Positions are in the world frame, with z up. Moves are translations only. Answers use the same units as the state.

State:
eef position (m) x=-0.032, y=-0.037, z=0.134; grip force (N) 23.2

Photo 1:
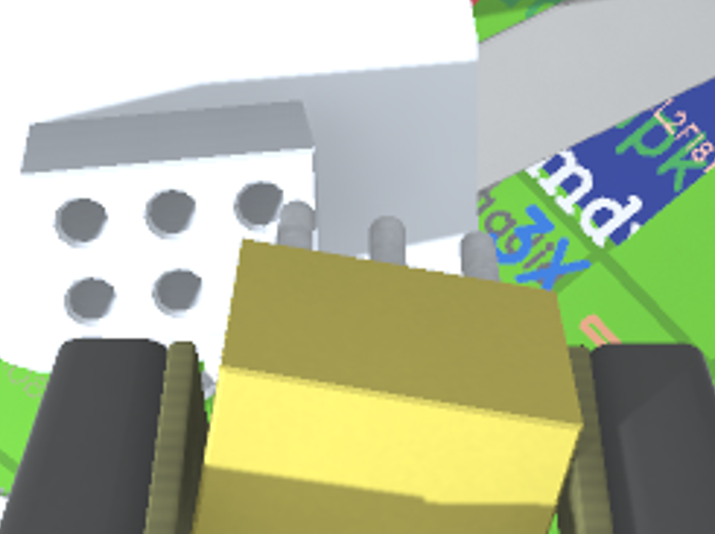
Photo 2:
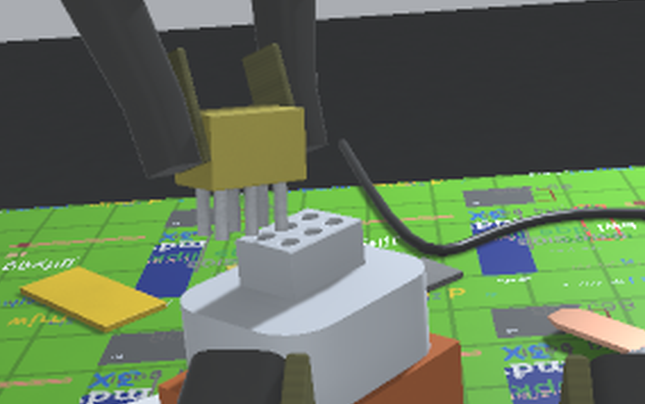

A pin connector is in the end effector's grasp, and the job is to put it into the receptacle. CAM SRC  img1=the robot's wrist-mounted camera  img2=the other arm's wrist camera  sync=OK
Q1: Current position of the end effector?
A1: x=-0.032, y=-0.037, z=0.134

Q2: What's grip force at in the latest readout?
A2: 23.2 N
